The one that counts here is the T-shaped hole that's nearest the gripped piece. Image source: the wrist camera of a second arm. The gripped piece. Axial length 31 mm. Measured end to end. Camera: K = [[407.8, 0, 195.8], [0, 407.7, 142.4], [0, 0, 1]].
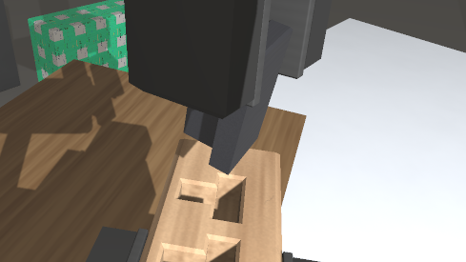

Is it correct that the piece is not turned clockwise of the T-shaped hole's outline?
No
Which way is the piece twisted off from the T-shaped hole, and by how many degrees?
Clockwise, 22°
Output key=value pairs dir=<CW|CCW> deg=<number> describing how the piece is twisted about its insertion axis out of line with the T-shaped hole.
dir=CW deg=22
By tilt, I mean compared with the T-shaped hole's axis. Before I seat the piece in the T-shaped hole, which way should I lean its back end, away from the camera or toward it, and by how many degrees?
Away from the camera, by 8 degrees.
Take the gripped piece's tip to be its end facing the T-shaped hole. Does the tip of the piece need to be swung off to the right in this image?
Yes.
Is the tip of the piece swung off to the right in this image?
No.
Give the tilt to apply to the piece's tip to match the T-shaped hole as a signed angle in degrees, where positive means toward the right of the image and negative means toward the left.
+4°
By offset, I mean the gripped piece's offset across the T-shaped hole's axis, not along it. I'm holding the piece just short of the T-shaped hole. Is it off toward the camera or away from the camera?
It's off toward the camera.
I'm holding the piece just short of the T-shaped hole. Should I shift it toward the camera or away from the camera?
I should shift it away from the camera.
